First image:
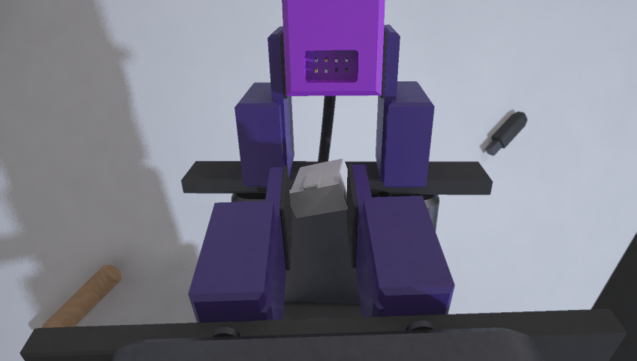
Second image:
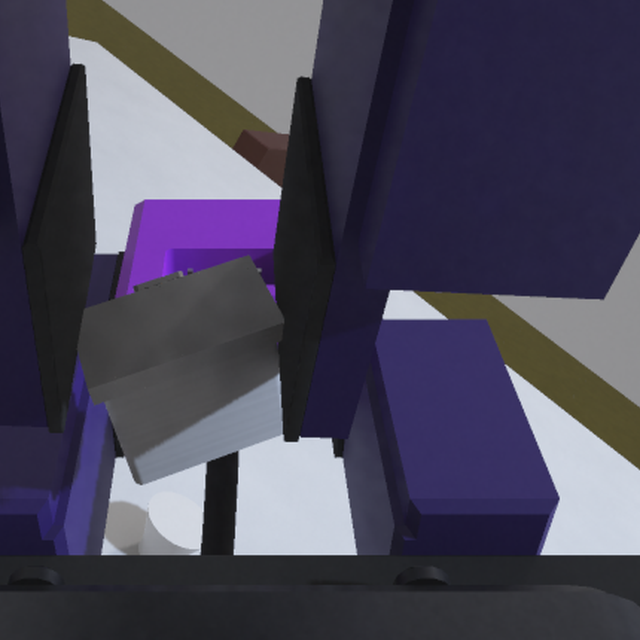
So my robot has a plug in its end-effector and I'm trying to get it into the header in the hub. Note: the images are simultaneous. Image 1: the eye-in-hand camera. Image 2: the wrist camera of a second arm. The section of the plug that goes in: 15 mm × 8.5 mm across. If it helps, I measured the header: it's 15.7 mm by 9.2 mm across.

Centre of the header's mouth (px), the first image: (331, 66)
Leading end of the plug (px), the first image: (325, 173)
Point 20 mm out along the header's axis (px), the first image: (329, 78)
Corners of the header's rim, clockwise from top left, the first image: (303, 50), (358, 49), (357, 82), (304, 82)
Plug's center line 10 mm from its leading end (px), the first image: (319, 192)
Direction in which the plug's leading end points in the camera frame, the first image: [0.18, -0.56, 0.81]
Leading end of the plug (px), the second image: (201, 426)
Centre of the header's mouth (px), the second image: (224, 266)
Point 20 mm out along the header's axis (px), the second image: (223, 118)
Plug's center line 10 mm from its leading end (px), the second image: (183, 356)
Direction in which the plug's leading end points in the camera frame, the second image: [0.14, 0.72, 0.68]
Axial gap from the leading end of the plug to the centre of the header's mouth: 2.0 mm
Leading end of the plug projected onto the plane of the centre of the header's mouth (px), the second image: (202, 441)
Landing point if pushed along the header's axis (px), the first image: (325, 171)

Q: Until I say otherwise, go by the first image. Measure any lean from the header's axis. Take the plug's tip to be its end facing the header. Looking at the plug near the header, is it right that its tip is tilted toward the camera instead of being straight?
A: Yes

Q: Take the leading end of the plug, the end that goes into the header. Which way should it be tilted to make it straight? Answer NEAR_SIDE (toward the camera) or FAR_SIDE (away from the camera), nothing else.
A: FAR_SIDE

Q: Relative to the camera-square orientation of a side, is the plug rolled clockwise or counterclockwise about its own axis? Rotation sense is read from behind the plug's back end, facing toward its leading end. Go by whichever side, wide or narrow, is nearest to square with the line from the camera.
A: Counterclockwise

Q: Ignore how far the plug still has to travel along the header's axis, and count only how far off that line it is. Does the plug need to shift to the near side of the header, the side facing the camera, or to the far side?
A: near

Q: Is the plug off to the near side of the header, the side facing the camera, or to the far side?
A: far

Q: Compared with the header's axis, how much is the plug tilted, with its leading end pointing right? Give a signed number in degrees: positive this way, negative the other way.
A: 7

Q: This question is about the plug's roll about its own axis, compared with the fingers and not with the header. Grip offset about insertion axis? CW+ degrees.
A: -18°

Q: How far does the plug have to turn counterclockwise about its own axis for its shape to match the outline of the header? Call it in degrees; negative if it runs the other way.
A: -18

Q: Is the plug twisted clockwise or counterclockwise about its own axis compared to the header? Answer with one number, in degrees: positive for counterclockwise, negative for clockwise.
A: 18

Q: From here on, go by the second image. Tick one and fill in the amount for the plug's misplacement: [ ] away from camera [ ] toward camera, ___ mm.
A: Toward camera, 32.6 mm
